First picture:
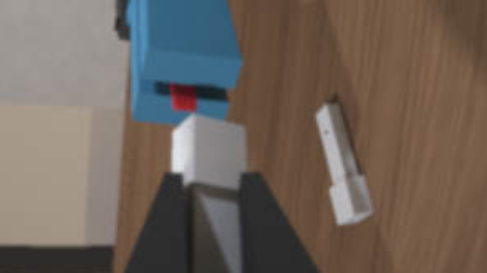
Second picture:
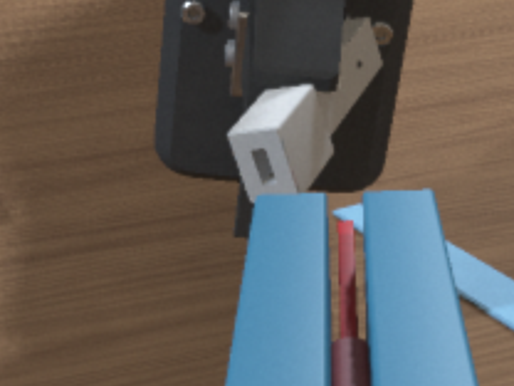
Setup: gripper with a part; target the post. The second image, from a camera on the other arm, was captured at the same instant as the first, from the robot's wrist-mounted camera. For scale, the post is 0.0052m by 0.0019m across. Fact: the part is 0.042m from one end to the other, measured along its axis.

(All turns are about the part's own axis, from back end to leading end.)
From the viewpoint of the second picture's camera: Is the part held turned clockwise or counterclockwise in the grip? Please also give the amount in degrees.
25 degrees counterclockwise
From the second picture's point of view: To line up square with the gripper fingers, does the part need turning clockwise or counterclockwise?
clockwise
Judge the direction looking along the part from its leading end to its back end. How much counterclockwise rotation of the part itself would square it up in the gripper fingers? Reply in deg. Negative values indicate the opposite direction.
-25
